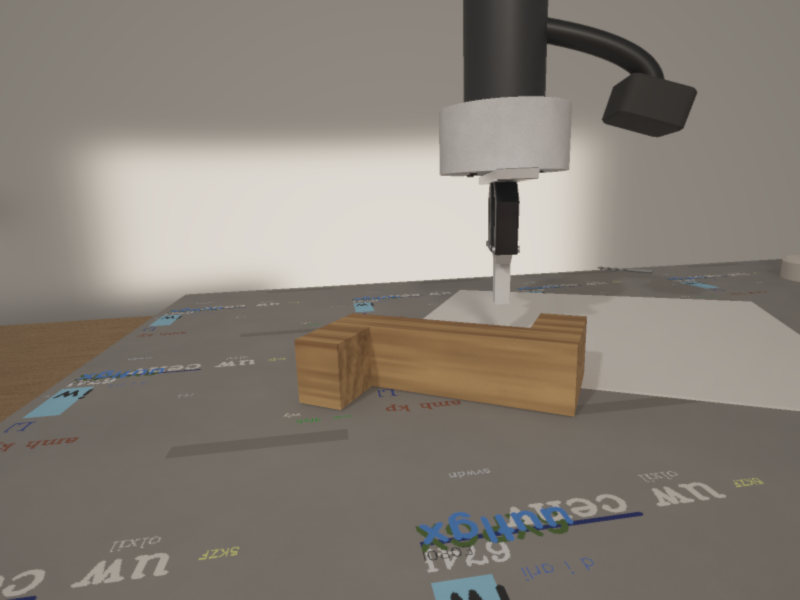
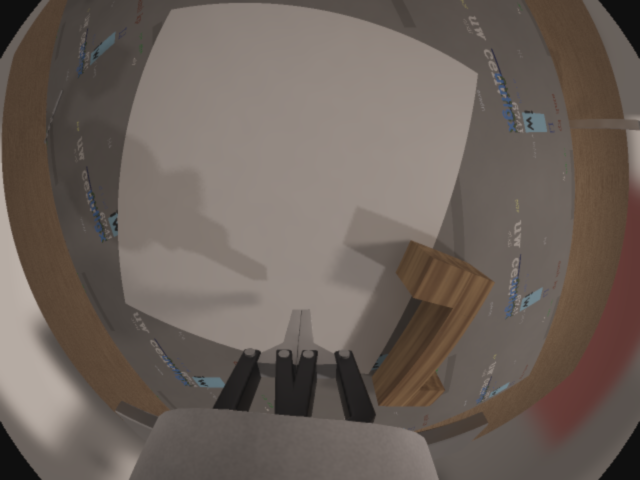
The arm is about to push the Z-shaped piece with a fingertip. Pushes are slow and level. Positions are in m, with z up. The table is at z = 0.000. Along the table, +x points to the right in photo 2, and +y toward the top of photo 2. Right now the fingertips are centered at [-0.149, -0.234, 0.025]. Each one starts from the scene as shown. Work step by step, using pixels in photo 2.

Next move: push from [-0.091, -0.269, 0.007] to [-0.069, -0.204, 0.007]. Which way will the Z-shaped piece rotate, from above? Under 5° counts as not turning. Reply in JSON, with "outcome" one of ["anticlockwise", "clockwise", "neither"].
Center of mass: [426, 341]
Path: [383, 336] to [427, 255]
Looking along the push, its line passes 0.031 m left of the center of mass.
Pushing on the left turns it clockwise.
Answer: {"outcome": "clockwise"}

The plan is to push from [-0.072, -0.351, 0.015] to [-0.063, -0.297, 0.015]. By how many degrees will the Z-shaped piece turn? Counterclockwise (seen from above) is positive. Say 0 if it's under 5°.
Center of mass: [426, 341]
Path: [390, 401] to [413, 365]
Looking along the push, its line passes 0.001 m right of the center of mass.
That leaves almost no lever to turn it.
Answer: 0
